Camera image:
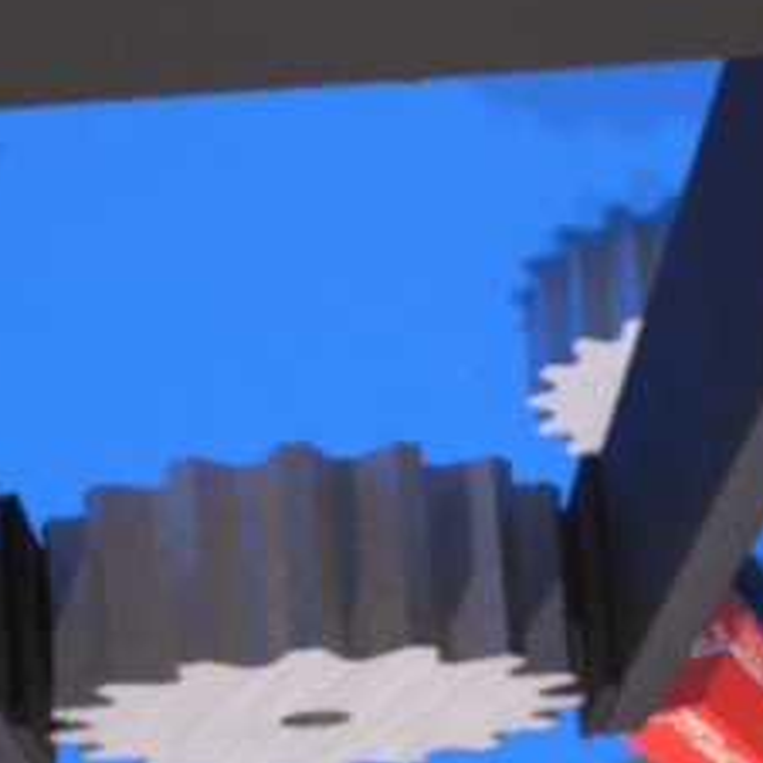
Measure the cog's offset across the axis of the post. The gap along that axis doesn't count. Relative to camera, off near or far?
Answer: Far

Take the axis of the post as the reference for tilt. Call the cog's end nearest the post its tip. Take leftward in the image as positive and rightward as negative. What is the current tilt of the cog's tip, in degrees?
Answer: 3°

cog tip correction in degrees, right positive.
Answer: 3

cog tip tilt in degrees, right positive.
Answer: -3

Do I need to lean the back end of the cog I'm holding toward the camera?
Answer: Yes.

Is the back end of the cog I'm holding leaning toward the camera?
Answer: No.

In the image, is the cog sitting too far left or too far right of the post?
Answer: Left
